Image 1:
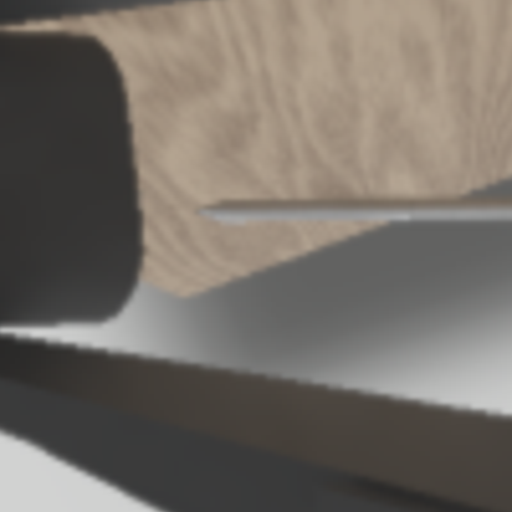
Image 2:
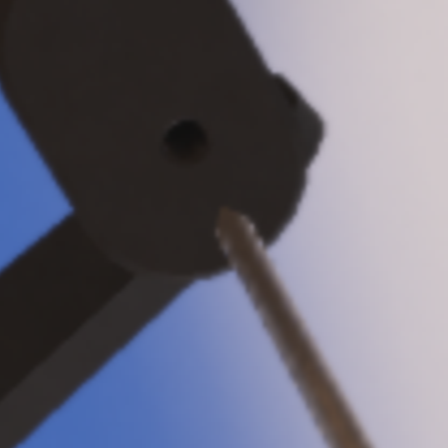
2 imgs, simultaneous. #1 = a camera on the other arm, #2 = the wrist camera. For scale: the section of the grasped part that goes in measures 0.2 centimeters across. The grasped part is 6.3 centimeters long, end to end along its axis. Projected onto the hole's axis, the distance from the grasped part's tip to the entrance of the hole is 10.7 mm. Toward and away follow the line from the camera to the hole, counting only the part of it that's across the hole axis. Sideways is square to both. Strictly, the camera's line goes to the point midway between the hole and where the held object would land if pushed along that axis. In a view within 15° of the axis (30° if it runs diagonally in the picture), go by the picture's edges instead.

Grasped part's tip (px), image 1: (196, 210)
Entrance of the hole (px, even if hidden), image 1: (90, 212)
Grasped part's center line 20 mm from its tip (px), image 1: (380, 208)
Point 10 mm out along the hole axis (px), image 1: (190, 211)
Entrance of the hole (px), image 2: (186, 141)
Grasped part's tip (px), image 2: (222, 209)
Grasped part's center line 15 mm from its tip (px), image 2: (282, 320)
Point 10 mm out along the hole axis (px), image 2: (220, 205)
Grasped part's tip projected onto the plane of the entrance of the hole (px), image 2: (186, 141)
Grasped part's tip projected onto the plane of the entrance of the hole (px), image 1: (90, 212)
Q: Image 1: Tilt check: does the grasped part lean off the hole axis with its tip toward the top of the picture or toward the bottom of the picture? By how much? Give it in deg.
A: 0 degrees
